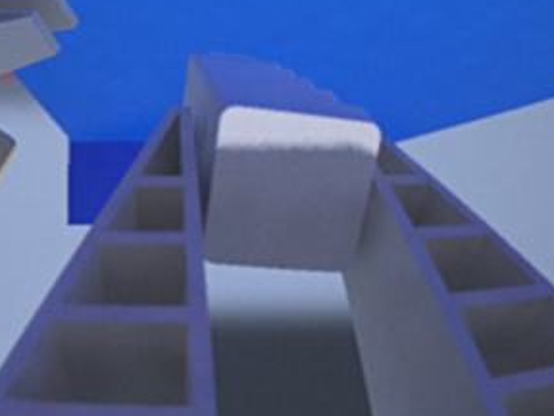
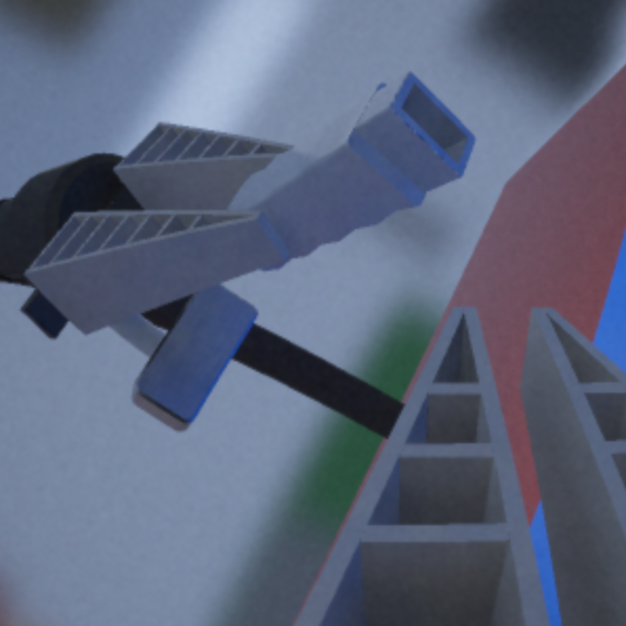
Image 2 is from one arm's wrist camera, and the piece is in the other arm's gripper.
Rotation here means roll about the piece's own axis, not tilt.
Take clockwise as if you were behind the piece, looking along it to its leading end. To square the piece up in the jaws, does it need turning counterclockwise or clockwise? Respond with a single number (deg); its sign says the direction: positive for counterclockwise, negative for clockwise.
6
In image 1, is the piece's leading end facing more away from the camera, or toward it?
Away
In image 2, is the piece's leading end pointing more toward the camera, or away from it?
Toward
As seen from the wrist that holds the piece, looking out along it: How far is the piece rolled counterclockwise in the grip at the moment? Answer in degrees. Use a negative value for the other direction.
-6
